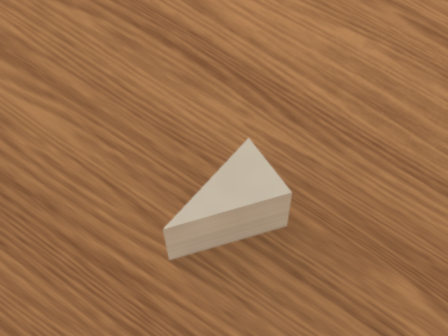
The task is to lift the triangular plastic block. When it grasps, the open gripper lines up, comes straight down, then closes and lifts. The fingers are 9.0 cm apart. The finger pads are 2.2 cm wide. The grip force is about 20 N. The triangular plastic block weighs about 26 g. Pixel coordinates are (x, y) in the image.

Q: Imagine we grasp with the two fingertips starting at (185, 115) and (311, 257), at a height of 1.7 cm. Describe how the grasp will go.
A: It's held firmly, and lifts cleanly.
